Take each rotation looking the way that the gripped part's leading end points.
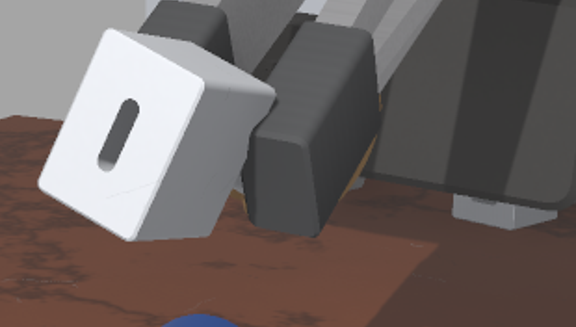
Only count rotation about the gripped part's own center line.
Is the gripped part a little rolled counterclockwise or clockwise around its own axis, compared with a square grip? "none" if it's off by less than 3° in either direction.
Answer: Counterclockwise
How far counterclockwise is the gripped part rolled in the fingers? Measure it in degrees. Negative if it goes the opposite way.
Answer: 18
